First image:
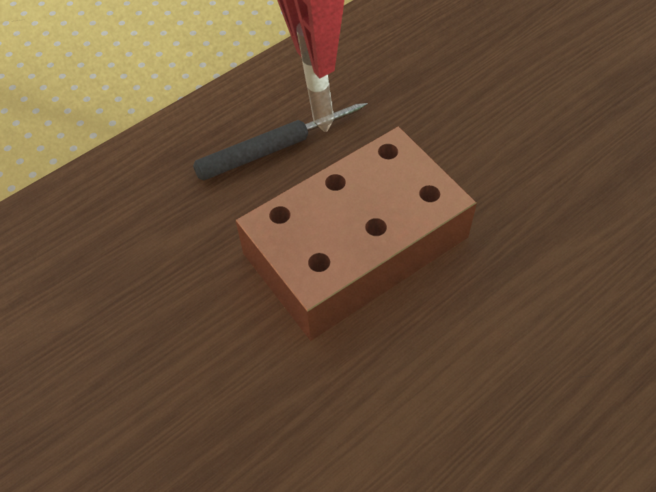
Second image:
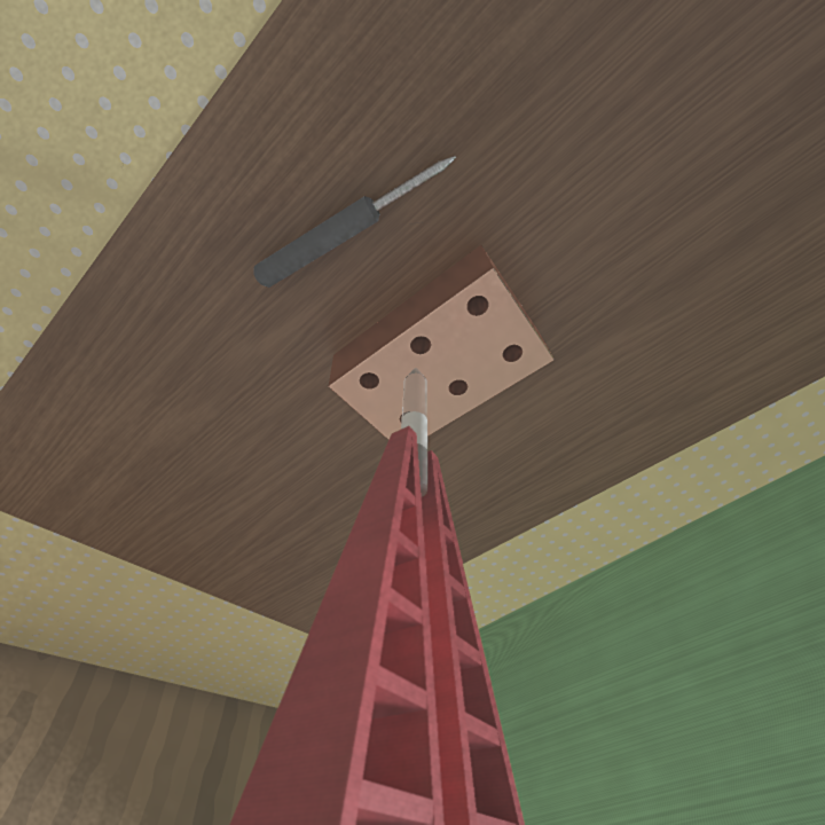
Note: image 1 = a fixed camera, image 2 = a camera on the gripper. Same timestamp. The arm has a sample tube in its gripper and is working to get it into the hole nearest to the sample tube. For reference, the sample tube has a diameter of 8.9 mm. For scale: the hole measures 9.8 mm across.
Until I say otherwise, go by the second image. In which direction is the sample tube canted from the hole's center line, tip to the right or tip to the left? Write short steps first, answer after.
Tip at (415, 370)
30 mm back along its center line: (414, 420)
If it were straight, that would be at (421, 417)
The difference has a component of 6.9 px to the left
At about 2.87 px/mm, that's 6.9 / 2.87 = 2.4 mm
Its rear end leans asin(2.4 / 30) = 5° that way, so its tip points to the right
So: right
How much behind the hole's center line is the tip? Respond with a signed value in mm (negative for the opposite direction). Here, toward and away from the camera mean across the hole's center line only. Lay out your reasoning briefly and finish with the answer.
The second image: tip at (415, 370), hole at (420, 345)
The first image: tip at (325, 130), hole at (335, 182)
Let g be the gap along the axis, d the offset away from the second image's camera, and s the offset to the right in the second image
s ≈ -3.4 mm
In the second image it looks 9.5 mm out along the axis: 0.51 g + 0.86 d + 0.01 s = 9.5
In the first image it looks 23.1 mm out along the axis: 0.6 g - 0.8 d + 0.05 s = 23.1
Solving: g = 29.9 mm, d = -6.7 mm
So: -6.7
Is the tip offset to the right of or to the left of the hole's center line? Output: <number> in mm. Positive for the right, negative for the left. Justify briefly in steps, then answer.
Tip at (415, 370), hole at (420, 345)
Gap along the axis ≈ 29.9 mm
Pushed straight in, it lands at (411, 333)
Its miss has a component of 7.4 px to the left
Scale that way ≈ 2.18 px/mm
Offset = 7.4 / 2.18 = 3.4 mm
So: -3.4
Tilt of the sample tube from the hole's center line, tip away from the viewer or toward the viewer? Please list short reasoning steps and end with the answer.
Tip at (415, 370)
30 mm back along its center line: (414, 420)
If it were straight, that would be at (421, 417)
The difference has a component of 2.6 px away from the viewer
At about 2.2 px/mm, that's 2.6 / 2.2 = 1.2 mm
Its rear end leans asin(1.2 / 30) = 2° that way, so its tip points toward the viewer
So: toward
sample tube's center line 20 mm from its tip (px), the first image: (320, 99)
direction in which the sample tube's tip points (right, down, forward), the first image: [0.10, 0.50, 0.86]
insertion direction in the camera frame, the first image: [0.02, 0.54, 0.84]
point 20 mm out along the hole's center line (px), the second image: (423, 369)
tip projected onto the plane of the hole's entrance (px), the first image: (327, 171)
